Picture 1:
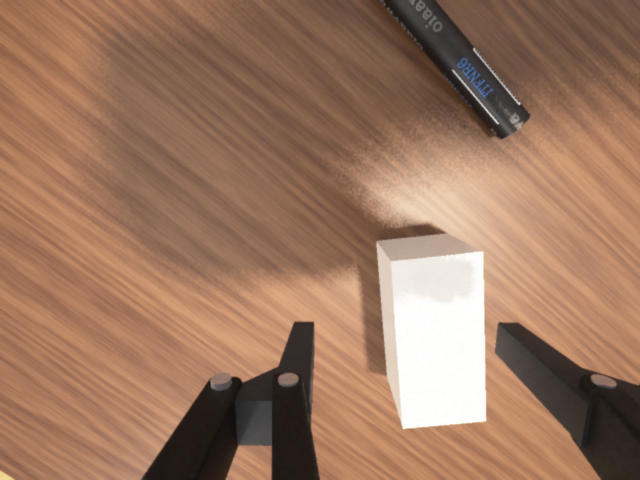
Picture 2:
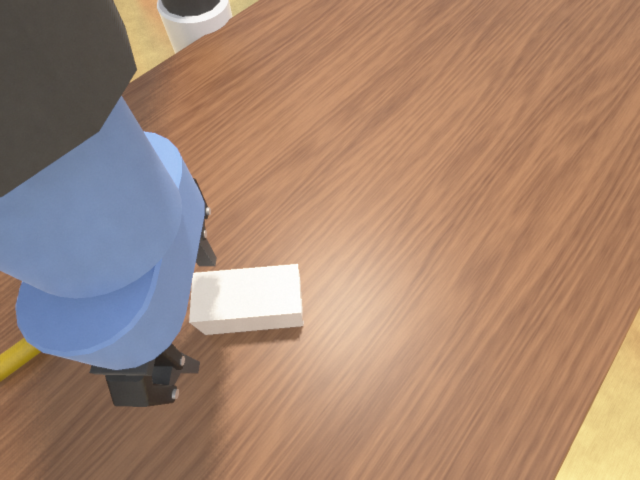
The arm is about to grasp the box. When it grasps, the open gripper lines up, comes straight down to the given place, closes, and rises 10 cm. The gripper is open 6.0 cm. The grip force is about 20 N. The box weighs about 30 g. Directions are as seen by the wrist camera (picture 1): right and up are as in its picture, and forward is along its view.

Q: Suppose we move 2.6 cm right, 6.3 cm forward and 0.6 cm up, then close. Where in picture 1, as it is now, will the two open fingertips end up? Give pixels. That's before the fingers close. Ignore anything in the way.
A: (367, 291) and (486, 292)

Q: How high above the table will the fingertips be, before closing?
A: 1.1 cm

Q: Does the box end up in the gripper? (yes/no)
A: yes
